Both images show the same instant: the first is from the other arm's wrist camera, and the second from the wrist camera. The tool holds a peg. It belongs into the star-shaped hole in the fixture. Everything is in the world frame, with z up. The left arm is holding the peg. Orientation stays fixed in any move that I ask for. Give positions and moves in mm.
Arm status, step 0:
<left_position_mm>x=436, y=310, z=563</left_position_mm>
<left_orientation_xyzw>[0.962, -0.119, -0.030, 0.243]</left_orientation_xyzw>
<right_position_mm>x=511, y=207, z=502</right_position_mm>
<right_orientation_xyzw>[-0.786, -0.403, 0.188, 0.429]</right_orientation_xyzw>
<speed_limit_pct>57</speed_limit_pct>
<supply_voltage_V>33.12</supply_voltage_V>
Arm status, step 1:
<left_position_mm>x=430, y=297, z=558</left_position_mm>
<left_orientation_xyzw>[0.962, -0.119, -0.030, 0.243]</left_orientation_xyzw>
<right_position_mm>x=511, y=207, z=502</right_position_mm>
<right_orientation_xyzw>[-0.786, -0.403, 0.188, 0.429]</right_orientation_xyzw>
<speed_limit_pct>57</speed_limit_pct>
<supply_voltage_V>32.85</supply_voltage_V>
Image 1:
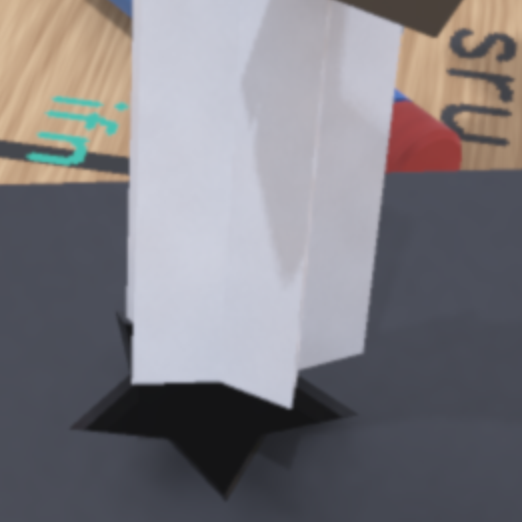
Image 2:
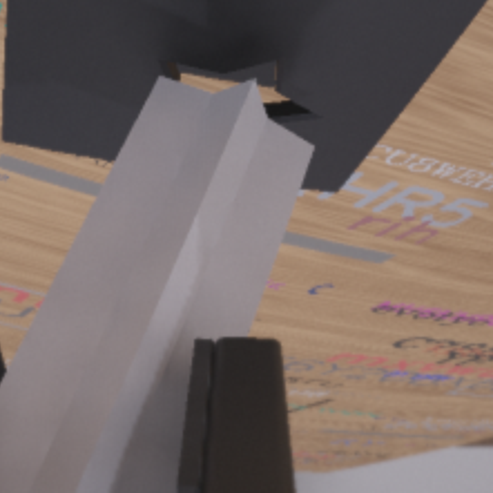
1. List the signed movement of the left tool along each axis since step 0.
x=-6, y=-13, z=-5
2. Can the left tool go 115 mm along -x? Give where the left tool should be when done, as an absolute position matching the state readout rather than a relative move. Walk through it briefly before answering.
Now at x=430, y=297, z=558
Move by x=-115, y=0, z=0
x: 430 - 115 = 315
y: 297 + 0 = 297
z: 558 + 0 = 558
Answer: x=315, y=297, z=558
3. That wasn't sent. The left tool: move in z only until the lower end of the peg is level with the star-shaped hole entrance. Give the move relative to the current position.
x=0, y=0, z=-6
